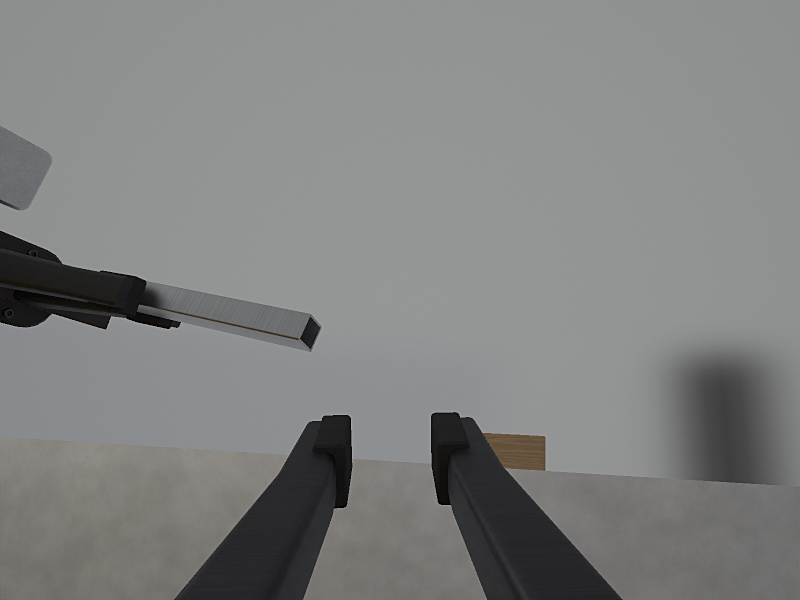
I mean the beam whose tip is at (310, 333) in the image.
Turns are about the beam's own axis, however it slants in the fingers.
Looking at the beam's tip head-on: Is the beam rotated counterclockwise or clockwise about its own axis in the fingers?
clockwise
